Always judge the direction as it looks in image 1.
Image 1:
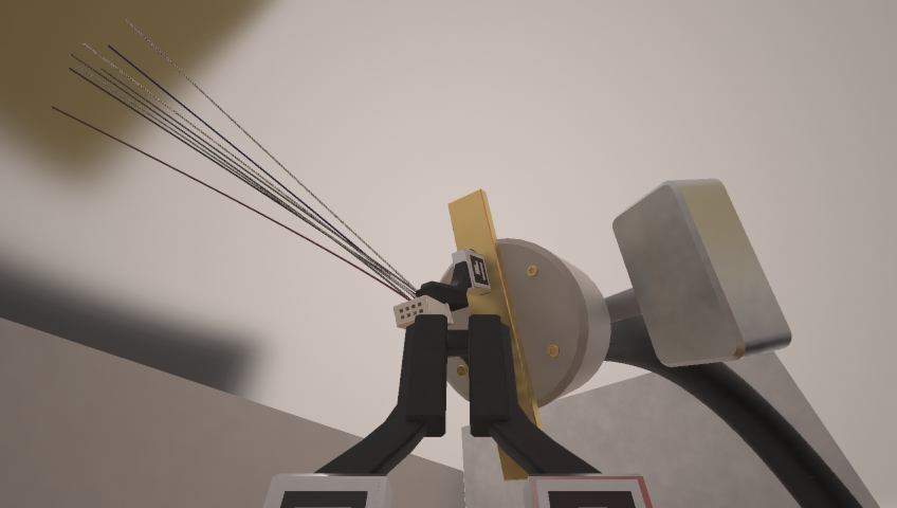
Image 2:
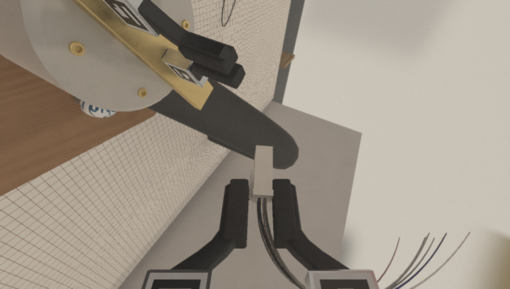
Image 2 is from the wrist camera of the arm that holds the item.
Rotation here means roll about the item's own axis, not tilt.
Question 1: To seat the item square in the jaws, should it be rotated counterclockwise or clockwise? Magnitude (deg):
clockwise, 5 degrees

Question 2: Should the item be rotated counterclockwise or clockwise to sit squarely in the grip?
clockwise
